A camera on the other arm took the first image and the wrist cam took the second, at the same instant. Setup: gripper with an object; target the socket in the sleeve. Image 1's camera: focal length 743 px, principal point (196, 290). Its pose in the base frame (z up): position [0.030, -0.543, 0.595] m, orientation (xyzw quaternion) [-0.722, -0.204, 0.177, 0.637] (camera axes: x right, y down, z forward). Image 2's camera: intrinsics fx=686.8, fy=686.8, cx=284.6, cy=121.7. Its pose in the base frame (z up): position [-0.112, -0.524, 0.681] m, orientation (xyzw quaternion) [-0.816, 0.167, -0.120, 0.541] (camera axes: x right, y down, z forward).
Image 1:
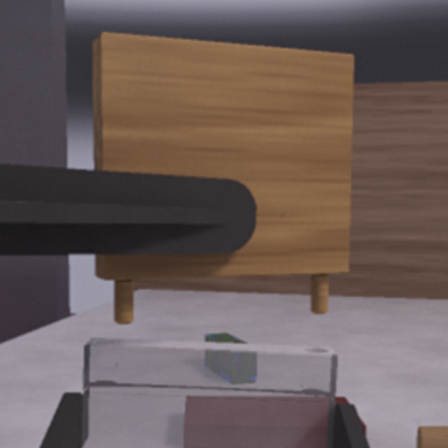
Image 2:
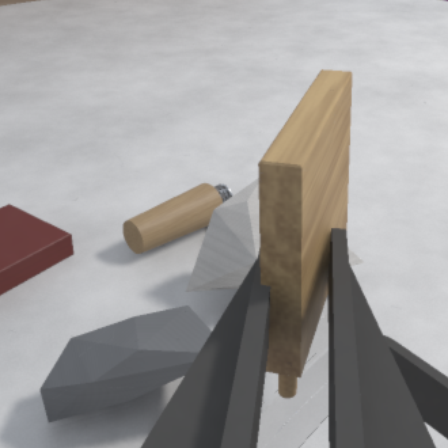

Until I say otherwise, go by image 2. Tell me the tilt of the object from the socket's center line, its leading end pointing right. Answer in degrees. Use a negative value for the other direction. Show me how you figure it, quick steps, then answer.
Leading end at (310, 326)
50 mm back along its center line: (312, 143)
If it were straight, that would be at (319, 141)
The difference has a component of 7.2 px left
At about 4.49 px/mm, that's 7.2 / 4.49 = 1.6 mm
Its tail end leans asin(1.6 / 50) = 2° that way, so its leading end points right
Answer: 2
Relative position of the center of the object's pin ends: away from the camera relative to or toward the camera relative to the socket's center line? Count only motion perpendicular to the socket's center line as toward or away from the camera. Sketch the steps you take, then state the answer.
Image 2: leading end at (310, 326), socket at (301, 353)
Image 1: leading end at (226, 318), socket at (210, 345)
Let g be the gap along the axis, d the offset away from image 2's camera, and s the offset to the right in image 2
s ≈ 1.8 mm
In image 2 it looks 6.6 mm out along the axis: 0.77 g + 0.64 d = 6.6
In image 1 it looks 3.2 mm across the axis (right is positive): 0.84 d + 0.54 s = 3.2
Solving: g = 6.4 mm, d = 2.7 mm
Answer: away
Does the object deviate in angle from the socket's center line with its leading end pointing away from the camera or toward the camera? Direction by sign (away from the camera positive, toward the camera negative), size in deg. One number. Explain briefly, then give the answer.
If it were straight, the object would be seen about 52° from end-on
It's seen about 51° from end-on
Its tail end leans 52 - 51 = 1° toward the camera, so its leading end points away from the camera
Answer: 1
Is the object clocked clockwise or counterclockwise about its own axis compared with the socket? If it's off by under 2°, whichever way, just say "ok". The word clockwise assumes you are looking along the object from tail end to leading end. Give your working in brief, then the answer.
Across its leading end, its midline runs from (302, 325) to (318, 327)
Matched to the socket, that would run from (303, 323) to (316, 329)
So it's rolled about 22° counterclockwise
Answer: counterclockwise
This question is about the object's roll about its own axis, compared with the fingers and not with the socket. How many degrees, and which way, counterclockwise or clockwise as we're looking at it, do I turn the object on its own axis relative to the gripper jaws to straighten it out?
11 degrees counterclockwise
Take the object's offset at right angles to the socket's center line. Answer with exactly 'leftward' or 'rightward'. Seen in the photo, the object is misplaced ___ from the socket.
rightward
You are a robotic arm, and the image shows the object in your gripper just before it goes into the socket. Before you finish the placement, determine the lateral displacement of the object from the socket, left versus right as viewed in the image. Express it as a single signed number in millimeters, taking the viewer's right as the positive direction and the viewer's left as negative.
+1.8 mm
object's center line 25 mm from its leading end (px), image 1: (227, 204)
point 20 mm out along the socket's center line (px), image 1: (214, 255)
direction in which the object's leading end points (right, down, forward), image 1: [0.00, 0.99, 0.10]
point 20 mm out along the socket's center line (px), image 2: (304, 285)
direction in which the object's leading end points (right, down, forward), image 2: [0.00, 0.93, 0.38]
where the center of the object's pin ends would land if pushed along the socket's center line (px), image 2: (309, 346)
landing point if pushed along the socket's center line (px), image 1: (225, 346)
